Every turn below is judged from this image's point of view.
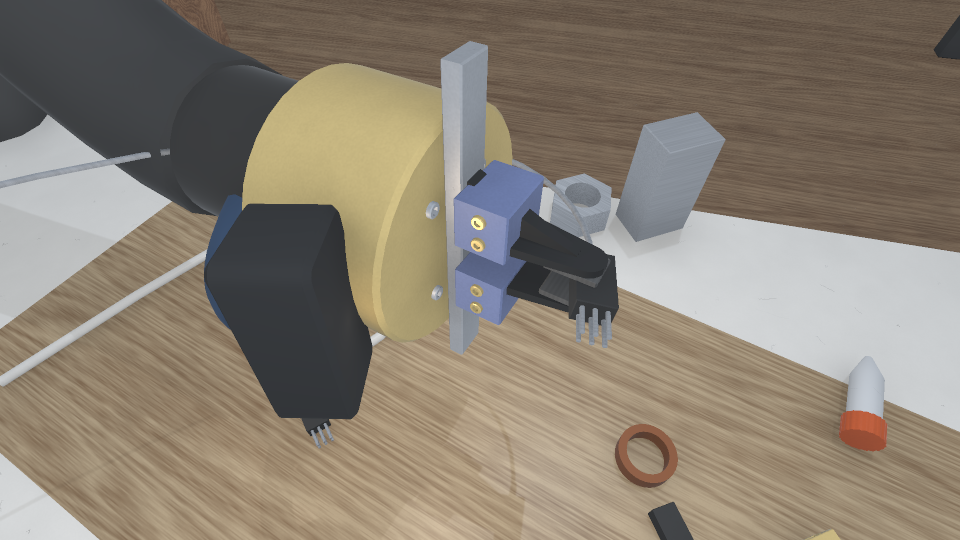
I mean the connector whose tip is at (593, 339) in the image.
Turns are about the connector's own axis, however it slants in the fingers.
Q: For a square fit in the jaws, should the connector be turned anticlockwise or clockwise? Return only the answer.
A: anticlockwise
